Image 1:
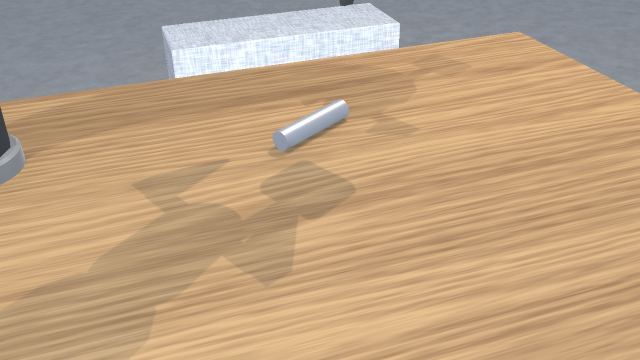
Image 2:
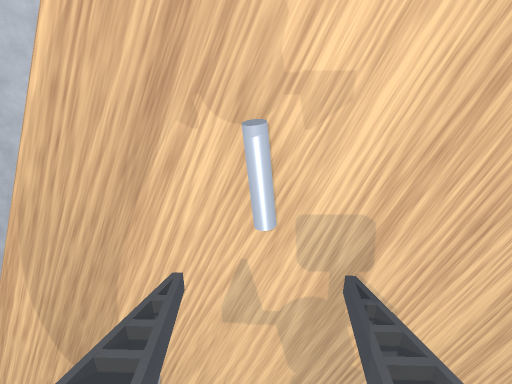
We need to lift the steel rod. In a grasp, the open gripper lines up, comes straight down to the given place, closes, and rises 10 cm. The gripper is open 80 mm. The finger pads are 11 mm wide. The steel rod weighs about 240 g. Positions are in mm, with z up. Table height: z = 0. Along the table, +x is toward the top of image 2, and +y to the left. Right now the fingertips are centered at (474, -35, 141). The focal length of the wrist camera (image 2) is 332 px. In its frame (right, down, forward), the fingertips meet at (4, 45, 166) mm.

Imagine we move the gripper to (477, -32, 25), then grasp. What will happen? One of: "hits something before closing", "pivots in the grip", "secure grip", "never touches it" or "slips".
never touches it

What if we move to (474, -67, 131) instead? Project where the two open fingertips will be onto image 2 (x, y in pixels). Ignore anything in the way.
(249, 269) and (403, 272)

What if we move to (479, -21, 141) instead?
(155, 273) and (316, 276)
